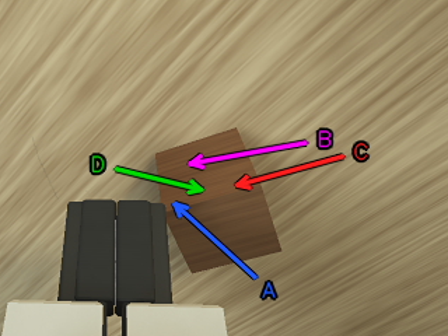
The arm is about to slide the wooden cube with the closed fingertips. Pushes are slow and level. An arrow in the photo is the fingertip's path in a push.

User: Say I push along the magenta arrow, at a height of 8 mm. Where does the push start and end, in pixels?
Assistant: From (305, 142) to (190, 163)

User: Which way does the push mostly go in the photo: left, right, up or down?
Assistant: left

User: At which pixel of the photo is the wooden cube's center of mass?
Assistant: (214, 199)

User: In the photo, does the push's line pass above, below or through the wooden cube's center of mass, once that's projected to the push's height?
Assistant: Above it

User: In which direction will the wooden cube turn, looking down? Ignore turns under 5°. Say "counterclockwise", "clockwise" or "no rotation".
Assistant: counterclockwise
